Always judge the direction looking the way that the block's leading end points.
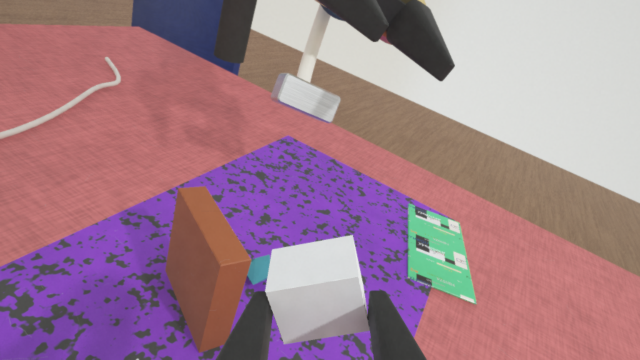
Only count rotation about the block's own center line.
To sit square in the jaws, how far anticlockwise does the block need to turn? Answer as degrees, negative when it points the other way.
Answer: -12
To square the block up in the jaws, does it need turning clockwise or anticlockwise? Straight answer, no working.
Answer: Clockwise
